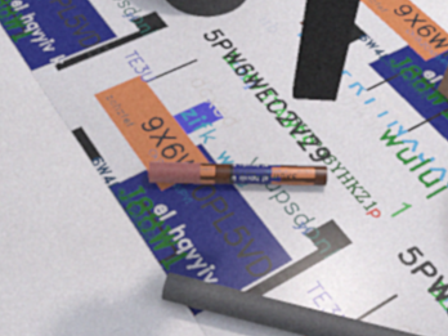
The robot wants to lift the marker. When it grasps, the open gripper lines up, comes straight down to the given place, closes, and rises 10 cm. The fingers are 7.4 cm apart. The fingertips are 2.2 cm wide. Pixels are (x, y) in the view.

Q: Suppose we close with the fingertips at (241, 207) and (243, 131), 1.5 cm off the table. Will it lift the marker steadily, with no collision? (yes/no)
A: no
